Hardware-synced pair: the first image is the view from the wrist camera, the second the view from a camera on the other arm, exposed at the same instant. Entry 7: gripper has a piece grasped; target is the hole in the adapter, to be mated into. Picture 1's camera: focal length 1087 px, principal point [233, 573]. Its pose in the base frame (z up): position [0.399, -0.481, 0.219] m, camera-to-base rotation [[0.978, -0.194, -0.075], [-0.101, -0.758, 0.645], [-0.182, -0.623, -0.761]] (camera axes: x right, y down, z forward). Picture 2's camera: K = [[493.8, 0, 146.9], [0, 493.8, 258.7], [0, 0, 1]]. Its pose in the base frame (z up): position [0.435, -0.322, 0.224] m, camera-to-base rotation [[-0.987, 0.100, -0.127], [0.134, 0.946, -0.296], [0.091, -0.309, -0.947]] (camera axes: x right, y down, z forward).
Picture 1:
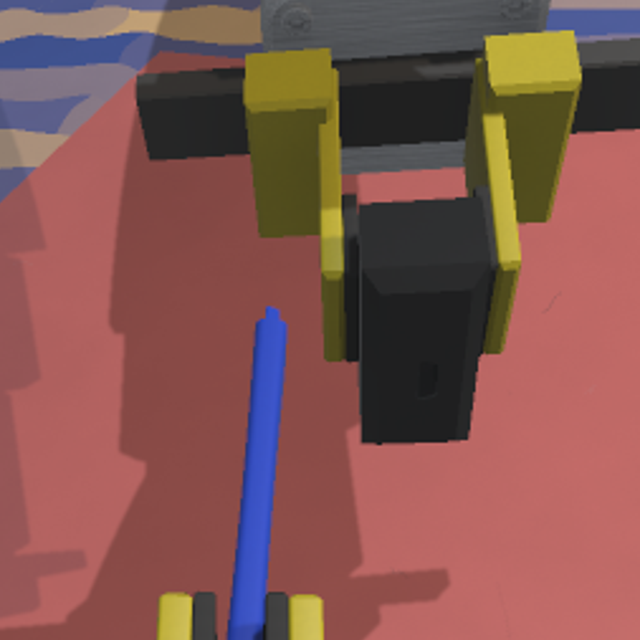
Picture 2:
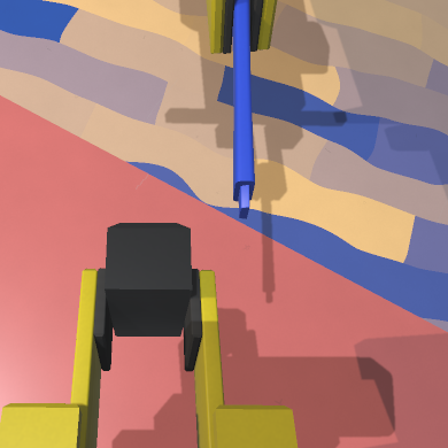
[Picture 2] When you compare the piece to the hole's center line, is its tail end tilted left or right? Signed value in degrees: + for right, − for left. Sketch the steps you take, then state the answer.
Tip at [244, 213]
50 mm back along its center line: [240, 29]
If it were straight, that would be at [230, 43]
The difference has a component of 9.1 px right
At about 3.98 px/mm, that's 9.1 / 3.98 = 2.3 mm
Its tail end leans asin(2.3 / 50) = 3° that way, so its tip points left
=> +3

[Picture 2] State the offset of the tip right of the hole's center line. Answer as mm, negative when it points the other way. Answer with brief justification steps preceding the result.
Tip at [244, 213], hole at [144, 255]
Gap along the axis ≈ 3.3 mm
Pushed straight in, it lands at [245, 226]
Its miss has a component of 101.5 px right
Scale that way ≈ 4.35 px/mm
Offset = 101.5 / 4.35 = 23.3 mm
=> +23.3

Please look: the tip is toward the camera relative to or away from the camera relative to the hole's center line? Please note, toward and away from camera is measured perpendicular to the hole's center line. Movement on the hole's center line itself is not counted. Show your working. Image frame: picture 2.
Picture 2: tip at [244, 213], hole at [144, 255]
Picture 1: tip at [272, 325], hole at [428, 381]
Let g be the gap along the axis, d the offset away from picture 2's camera, and s the offset to the right in picture 2
s ≈ 23.3 mm
In picture 2 it looks 9.5 mm out along the axis: 0.91 g - 0.4 d + 0.04 s = 9.5
In picture 1 it looks -9.9 mm out along the axis: 0.73 g + 0.67 d - 0.14 s = -9.9
Solving: g = 3.4 mm, d = -13.6 mm
=> Toward

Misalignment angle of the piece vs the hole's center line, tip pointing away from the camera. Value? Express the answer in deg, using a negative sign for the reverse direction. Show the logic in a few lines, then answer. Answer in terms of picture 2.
Tip at [244, 213]
50 mm back along its center line: [240, 29]
If it were straight, that would be at [230, 43]
The difference has a component of 14.4 px toward the camera
At about 3.19 px/mm, that's 14.4 / 3.19 = 4.5 mm
Its tail end leans asin(4.5 / 50) = 5° that way, so its tip points away from the camera
=> +5
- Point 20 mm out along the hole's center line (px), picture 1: [438, 488]
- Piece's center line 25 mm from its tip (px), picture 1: [261, 456]
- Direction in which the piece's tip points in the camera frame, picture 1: [0.08, -0.78, 0.62]
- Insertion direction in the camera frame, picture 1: [0.03, -0.83, 0.55]
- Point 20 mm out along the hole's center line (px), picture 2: [144, 185]
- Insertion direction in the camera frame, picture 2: [-0.01, 0.92, -0.40]
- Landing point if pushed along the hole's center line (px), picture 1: [272, 308]

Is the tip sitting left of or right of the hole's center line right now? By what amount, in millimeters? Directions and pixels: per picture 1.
21.5 mm left

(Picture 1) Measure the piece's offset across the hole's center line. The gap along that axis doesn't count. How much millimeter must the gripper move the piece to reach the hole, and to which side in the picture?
21.5 mm to the right
